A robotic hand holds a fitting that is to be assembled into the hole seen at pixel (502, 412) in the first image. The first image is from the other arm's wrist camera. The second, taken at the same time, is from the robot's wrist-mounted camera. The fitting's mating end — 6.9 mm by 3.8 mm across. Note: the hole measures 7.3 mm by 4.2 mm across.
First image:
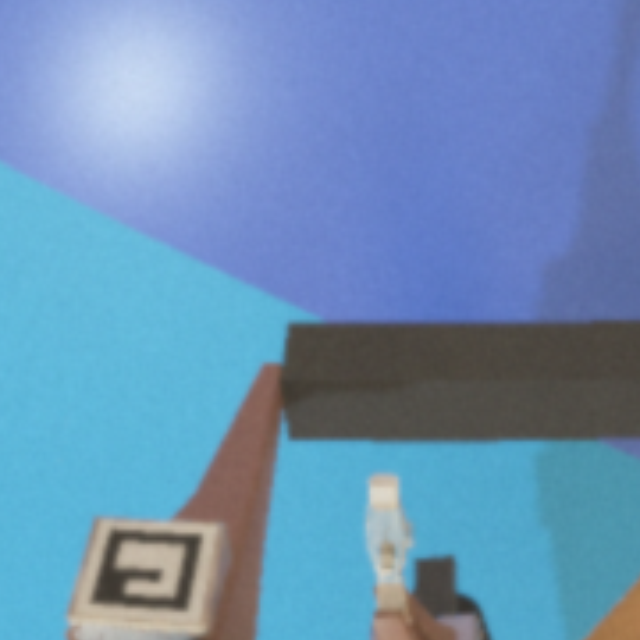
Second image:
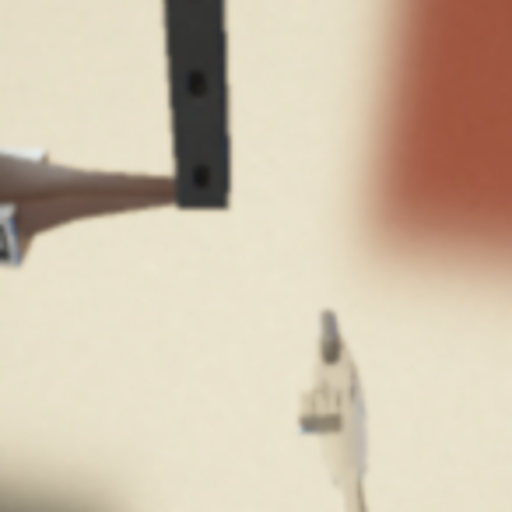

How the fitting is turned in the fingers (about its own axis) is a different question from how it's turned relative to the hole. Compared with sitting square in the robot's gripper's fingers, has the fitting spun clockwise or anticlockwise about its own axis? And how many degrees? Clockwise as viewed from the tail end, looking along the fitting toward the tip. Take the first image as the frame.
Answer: Hard to tell from this view: probably between 24 degrees clockwise and 4 degrees anticlockwise. I'd look again from closer, or from another side.
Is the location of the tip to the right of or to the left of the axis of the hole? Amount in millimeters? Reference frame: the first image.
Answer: 24 mm left
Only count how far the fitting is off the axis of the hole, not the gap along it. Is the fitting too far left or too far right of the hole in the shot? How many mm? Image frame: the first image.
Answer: Left, 24 mm
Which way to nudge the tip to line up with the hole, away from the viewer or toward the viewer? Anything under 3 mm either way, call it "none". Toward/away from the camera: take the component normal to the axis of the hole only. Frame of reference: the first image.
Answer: toward
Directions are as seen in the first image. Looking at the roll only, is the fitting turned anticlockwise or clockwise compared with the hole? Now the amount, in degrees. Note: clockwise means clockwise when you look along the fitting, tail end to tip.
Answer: Unclear from this view: probably between 13 degrees clockwise and 16 degrees anticlockwise. I'd look again from closer, or from another side.
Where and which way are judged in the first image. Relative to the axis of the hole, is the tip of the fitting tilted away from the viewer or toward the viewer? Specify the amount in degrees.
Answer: 4 degrees toward
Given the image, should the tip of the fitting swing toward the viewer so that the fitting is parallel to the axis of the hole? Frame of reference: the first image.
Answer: no
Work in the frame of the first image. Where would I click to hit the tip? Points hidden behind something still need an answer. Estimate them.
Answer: [383, 481]
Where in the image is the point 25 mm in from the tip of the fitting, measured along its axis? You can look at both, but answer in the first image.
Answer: [386, 535]
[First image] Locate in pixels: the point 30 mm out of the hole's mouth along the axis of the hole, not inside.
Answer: [495, 512]
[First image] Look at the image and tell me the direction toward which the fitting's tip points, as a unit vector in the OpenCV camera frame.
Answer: [0.00, -0.78, -0.63]
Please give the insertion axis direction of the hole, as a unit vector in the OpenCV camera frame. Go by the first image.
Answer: [0.00, -0.82, -0.57]
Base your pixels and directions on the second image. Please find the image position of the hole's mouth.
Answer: [197, 84]
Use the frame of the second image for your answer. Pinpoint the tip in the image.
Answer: [327, 321]
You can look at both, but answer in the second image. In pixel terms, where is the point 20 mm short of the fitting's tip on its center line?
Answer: [336, 388]
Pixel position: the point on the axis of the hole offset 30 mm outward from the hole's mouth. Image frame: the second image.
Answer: [186, 149]
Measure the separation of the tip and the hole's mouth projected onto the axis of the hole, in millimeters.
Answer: 59
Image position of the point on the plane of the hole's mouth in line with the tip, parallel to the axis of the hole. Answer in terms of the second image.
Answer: [322, 168]
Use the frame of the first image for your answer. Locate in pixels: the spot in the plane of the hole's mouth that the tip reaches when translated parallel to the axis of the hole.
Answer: [374, 295]
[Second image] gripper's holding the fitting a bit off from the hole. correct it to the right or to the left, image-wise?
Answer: to the left
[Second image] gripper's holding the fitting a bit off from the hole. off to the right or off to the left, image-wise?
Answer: to the right
